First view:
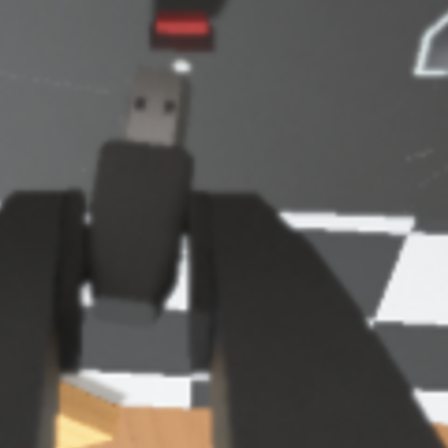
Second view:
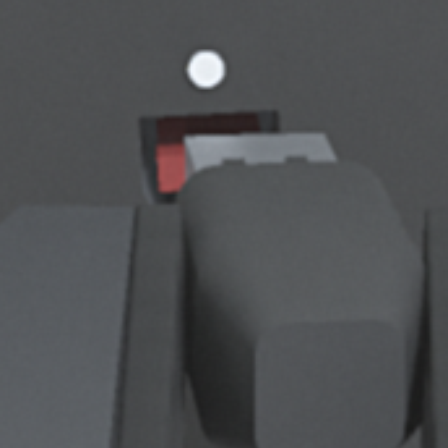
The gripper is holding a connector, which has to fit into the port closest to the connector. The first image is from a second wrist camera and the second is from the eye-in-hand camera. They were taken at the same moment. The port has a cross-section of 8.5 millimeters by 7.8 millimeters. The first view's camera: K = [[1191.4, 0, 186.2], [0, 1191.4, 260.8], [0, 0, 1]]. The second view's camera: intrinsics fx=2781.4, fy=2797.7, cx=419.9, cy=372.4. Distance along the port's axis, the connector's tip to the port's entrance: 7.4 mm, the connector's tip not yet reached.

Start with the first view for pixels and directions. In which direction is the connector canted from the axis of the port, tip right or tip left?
Right
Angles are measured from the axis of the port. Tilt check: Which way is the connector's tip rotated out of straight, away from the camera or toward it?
The tip is rotated 2° toward the camera.
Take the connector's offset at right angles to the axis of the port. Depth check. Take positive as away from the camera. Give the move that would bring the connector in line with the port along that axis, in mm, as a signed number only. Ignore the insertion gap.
-1.3
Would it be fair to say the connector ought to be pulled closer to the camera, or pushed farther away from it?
pulled
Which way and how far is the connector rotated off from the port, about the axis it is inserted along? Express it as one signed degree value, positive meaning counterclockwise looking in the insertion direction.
-3°
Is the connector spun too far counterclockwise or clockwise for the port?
Clockwise
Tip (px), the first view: (160, 84)
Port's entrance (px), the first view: (181, 32)
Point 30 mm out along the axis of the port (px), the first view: (167, 236)
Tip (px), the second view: (254, 195)
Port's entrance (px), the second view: (212, 175)
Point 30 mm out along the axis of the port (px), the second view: (230, 363)
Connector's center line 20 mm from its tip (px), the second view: (298, 310)
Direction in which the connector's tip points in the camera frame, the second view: [-0.17, -0.35, 0.92]
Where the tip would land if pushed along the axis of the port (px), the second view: (248, 155)
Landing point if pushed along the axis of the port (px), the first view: (164, 37)
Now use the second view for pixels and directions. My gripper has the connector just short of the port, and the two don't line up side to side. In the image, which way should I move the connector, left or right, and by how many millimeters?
Left, 2.3 mm
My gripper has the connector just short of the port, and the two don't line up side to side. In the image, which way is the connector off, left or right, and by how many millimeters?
Right, 2.3 mm
